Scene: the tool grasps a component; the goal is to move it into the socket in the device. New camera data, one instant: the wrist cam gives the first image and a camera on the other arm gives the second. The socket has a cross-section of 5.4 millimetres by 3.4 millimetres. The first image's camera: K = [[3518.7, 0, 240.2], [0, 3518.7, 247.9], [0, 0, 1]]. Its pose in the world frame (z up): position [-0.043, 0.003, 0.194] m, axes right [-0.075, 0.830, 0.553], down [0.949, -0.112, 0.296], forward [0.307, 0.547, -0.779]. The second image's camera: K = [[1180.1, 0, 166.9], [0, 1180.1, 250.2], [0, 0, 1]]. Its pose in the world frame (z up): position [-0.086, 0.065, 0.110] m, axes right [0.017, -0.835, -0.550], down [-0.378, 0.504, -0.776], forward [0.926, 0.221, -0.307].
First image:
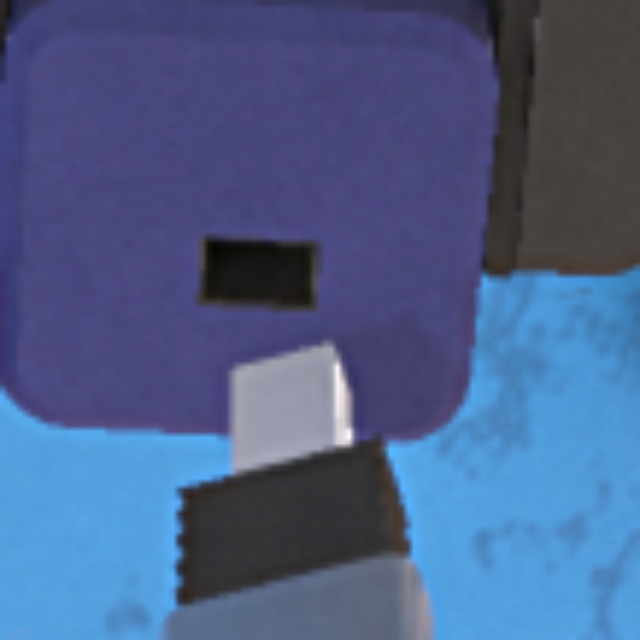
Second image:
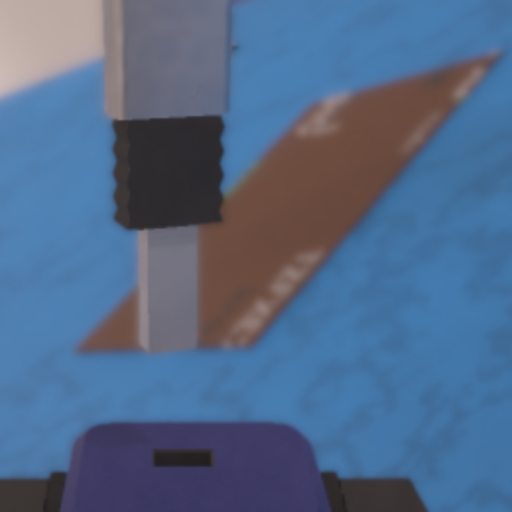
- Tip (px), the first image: (290, 379)
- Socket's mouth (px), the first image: (258, 274)
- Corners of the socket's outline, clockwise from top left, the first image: (205, 240), (316, 246), (311, 307), (202, 301)
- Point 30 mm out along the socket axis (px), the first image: (260, 583)
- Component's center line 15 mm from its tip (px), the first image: (294, 540)
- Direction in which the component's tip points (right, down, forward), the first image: [0.00, -0.42, 0.91]
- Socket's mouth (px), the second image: (183, 457)
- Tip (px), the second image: (168, 347)
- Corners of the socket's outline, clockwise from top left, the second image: (155, 449), (211, 449), (212, 465), (154, 465)
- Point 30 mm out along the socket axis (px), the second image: (184, 147)
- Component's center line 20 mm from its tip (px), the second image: (168, 134)
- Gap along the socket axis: 11.1 mm
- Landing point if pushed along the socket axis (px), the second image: (168, 457)
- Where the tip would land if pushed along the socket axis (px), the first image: (288, 276)
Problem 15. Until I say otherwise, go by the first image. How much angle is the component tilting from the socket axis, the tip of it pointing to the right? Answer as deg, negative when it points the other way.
0.0
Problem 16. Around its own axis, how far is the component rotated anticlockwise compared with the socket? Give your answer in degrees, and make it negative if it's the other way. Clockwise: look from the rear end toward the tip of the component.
19.9
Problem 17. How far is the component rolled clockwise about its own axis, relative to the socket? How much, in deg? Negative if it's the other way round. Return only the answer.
-19.9
